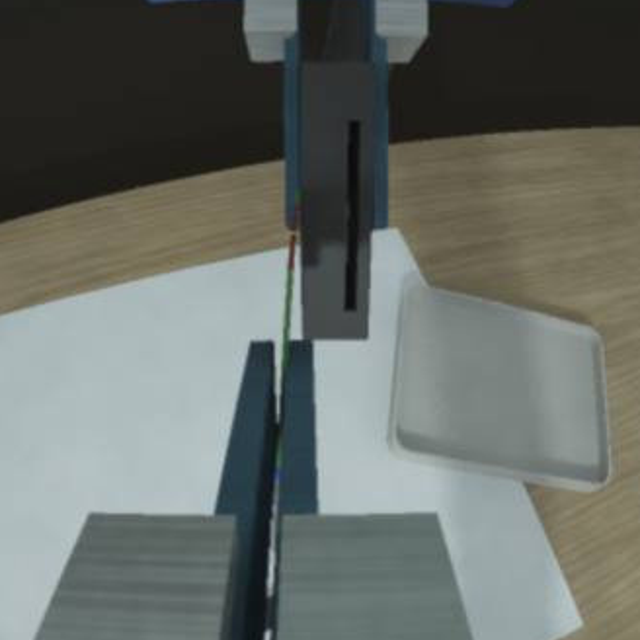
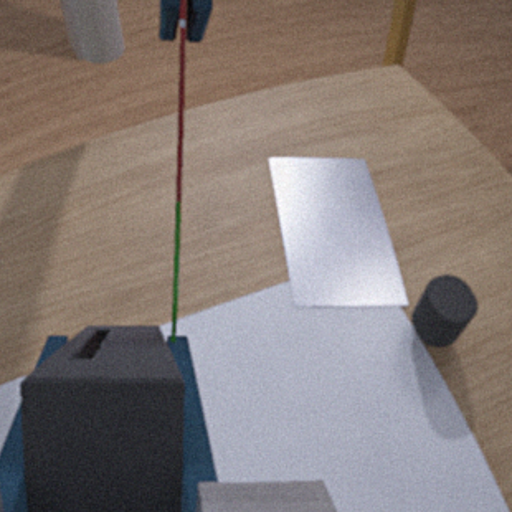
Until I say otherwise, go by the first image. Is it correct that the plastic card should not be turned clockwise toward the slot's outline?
Yes
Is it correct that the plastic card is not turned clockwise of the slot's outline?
No
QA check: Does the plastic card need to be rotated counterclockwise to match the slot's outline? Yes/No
Yes
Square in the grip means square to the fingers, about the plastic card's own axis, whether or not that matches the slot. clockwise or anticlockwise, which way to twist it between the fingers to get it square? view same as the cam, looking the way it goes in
anticlockwise
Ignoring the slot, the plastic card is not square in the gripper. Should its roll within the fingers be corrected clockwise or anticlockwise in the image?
Anticlockwise
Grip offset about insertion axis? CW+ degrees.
+4°
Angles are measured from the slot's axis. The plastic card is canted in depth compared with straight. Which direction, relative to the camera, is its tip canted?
Away from the camera
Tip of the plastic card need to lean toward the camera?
Yes
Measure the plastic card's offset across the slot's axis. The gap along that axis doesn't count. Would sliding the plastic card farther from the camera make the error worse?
Yes
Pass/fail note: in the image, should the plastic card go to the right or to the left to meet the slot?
To the right
